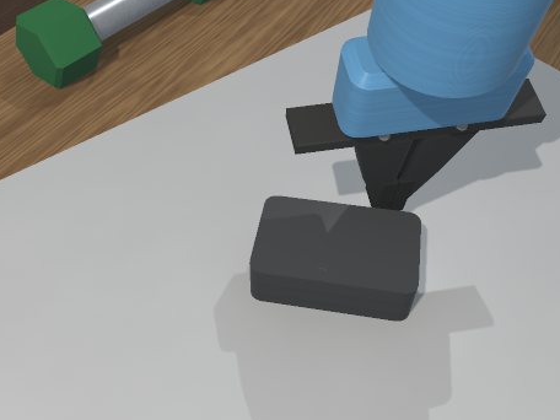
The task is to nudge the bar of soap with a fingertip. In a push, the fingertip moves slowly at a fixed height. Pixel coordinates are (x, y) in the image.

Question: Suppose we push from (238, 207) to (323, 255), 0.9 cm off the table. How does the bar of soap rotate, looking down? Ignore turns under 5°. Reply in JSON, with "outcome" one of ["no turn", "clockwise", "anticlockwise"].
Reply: {"outcome": "no turn"}
